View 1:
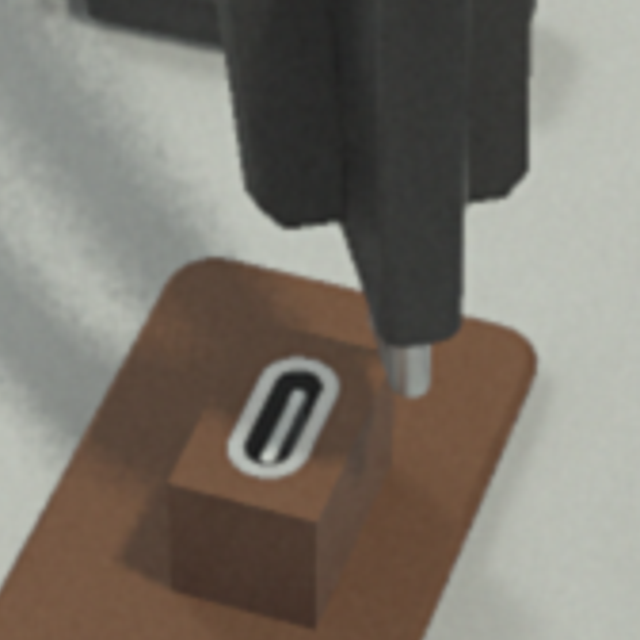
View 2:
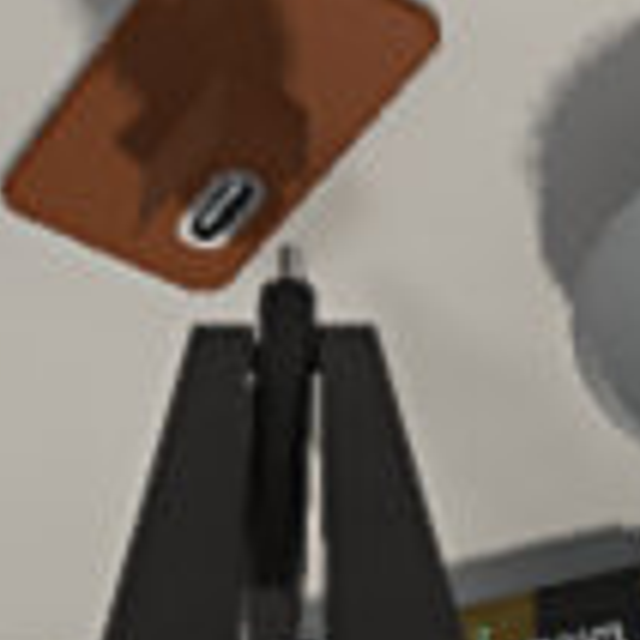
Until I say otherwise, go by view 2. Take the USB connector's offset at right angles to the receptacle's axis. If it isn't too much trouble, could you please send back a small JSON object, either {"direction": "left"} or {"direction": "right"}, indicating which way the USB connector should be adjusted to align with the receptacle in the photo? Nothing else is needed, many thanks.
{"direction": "left"}
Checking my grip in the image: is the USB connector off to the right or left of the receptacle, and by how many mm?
Right, 7 mm
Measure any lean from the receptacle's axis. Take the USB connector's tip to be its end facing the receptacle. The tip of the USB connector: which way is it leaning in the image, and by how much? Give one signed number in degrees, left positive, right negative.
-2°
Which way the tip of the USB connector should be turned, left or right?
It should be turned to the left.
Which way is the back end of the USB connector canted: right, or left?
It's canted left.
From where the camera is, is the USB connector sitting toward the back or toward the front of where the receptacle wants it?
back
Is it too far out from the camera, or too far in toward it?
Too far out from the camera, 2 mm.
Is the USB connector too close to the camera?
No.
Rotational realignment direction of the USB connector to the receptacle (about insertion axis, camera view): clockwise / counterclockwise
clockwise
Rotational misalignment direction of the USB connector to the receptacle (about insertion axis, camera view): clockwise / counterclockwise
counterclockwise
